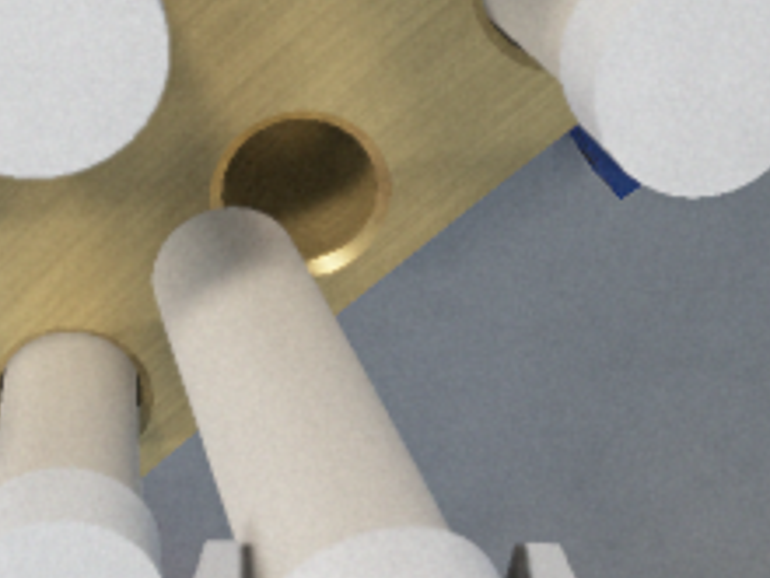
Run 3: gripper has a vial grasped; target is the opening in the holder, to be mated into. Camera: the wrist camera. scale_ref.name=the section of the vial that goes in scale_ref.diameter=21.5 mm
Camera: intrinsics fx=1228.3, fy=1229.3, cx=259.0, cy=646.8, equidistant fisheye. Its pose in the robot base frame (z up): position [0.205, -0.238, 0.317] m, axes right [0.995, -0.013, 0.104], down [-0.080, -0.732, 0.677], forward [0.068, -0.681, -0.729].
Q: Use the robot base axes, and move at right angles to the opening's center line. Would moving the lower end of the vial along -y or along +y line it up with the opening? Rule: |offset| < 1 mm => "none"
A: +y
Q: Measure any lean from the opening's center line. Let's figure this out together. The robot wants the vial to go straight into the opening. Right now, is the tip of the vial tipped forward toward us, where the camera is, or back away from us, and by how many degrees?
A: Forward toward us, 3.8 degrees.
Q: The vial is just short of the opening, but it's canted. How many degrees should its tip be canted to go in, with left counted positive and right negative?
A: -6.0°
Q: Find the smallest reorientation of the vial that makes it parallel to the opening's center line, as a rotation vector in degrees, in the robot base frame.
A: [-2, -7, 0]
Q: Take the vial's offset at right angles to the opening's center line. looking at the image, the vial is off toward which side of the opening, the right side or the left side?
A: the left side
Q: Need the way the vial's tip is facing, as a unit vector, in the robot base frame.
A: [-0.12, 0.04, -0.99]
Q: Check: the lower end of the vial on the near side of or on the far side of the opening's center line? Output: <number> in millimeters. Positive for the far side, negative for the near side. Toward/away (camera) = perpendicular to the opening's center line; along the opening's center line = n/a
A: +7
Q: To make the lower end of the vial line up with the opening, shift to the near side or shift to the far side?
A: near side
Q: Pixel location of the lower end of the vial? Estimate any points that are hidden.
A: (224, 270)
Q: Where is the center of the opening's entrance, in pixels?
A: (301, 196)
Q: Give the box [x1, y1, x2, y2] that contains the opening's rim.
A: [222, 122, 379, 266]
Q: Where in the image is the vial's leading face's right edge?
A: (287, 250)
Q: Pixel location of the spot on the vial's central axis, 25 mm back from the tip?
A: (262, 357)
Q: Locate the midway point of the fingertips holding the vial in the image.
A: (381, 570)
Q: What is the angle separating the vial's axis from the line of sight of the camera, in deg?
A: 29.6
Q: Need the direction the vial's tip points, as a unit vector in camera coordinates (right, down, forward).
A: [-0.22, -0.69, 0.69]
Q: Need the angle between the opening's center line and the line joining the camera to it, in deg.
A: 23.2
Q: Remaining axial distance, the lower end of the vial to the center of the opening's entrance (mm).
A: 4 mm
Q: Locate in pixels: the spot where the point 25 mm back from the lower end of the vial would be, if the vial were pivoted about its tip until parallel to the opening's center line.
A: (240, 352)
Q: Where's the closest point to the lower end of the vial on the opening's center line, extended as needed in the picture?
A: (304, 205)
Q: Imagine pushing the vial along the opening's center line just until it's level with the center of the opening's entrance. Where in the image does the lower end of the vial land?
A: (222, 260)
